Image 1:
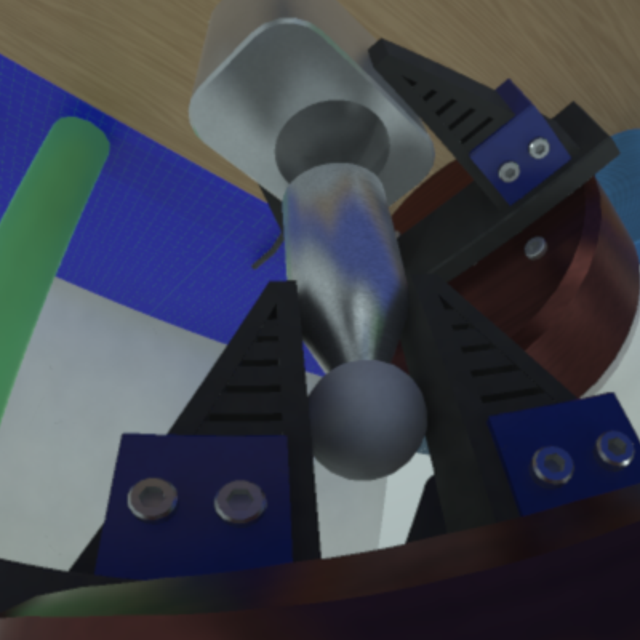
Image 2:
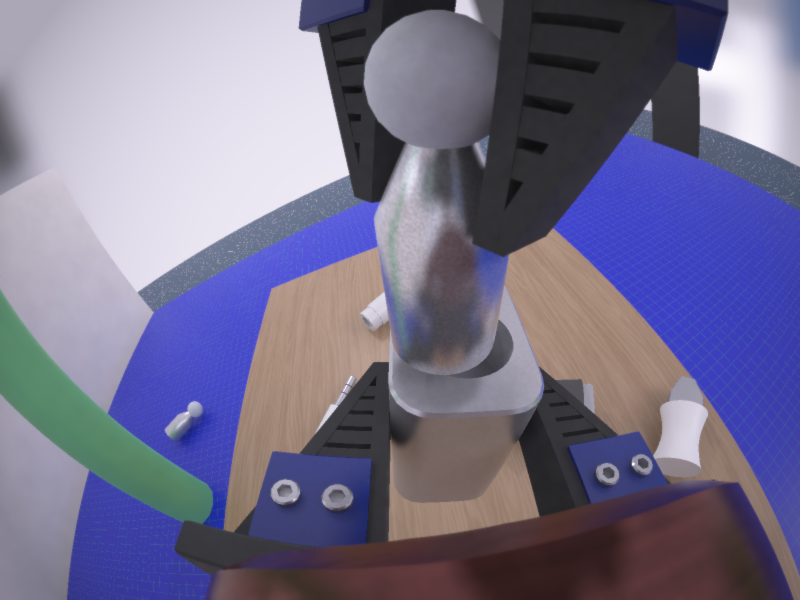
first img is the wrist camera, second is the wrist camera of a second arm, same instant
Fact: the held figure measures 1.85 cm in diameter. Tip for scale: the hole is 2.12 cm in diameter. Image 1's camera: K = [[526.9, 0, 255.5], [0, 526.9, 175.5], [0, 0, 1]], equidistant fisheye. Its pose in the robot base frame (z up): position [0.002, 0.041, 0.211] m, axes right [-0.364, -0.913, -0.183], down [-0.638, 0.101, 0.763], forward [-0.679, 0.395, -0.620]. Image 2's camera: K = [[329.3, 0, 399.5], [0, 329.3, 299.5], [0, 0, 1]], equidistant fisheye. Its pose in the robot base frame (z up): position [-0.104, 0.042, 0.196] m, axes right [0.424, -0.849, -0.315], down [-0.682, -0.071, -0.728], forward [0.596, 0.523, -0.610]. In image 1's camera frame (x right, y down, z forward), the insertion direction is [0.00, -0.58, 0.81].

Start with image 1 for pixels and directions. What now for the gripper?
Swing the held figure's tail end 6.9 deg nearer to the camera, pivoting on its leading end. Shift the held figure 1.7 mm to the right and 6.5 mm nearer to the camera. Then guide it straight in.
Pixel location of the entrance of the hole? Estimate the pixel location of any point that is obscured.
(332, 151)
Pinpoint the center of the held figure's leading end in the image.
(333, 199)
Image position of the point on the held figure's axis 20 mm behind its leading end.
(347, 291)
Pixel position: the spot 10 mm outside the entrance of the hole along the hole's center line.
(340, 184)
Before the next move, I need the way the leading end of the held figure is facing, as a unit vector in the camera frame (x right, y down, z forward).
[-0.01, -0.68, 0.74]
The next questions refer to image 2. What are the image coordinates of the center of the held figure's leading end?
(443, 333)
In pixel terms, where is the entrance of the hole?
(462, 337)
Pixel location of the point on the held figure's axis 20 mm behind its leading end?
(443, 238)
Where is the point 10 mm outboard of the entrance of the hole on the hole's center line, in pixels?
(469, 298)
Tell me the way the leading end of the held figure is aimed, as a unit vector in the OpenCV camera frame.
[0.08, 0.73, 0.68]
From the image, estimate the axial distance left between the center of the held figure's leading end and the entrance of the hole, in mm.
5.5 mm
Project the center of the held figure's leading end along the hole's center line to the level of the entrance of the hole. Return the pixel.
(440, 354)
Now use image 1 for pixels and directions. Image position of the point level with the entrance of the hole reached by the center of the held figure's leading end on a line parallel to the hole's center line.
(329, 181)
